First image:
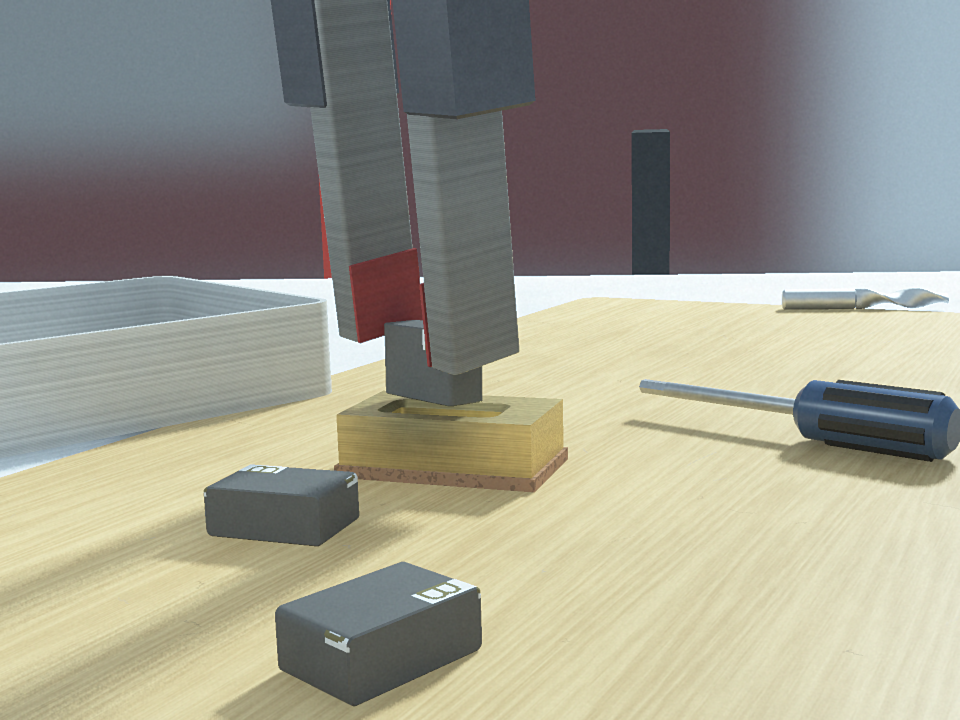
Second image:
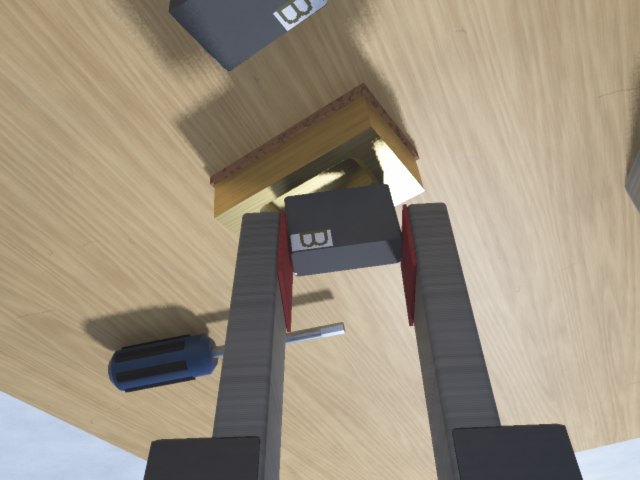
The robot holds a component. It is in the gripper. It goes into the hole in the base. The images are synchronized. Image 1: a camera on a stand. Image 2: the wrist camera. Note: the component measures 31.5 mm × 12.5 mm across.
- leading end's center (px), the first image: (433, 397)
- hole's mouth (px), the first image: (444, 407)
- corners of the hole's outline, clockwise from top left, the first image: (382, 410), (400, 400), (505, 405), (490, 416)
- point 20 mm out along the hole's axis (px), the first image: (441, 338)
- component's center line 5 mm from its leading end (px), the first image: (432, 380)
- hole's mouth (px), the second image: (319, 198)
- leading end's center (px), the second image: (337, 202)
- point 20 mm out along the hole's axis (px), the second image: (325, 249)
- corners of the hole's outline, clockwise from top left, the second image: (263, 210), (352, 161), (375, 186), (289, 232)
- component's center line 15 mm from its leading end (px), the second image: (344, 241)
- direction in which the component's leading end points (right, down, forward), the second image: [-0.12, -0.79, 0.61]
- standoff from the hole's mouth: 2.2 mm
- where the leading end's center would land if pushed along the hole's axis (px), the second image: (336, 197)
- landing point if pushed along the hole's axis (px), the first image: (433, 405)
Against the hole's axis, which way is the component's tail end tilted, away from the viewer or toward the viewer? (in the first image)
away
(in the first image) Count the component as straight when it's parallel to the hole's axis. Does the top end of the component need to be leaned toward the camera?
Yes
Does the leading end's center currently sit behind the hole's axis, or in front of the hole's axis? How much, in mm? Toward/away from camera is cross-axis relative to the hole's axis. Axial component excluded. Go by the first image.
4.3 mm behind
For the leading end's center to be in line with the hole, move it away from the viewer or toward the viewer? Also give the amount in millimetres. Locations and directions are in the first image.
4.3 mm toward
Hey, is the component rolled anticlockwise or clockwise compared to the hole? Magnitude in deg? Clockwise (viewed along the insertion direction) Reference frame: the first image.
31.0° clockwise
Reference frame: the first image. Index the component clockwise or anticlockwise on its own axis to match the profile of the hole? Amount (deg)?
31.0° anticlockwise
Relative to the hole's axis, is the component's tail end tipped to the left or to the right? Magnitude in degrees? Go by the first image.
1.0° right
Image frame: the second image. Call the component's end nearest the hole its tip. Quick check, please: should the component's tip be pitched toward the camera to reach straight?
No
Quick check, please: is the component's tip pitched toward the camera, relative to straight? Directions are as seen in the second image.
Yes
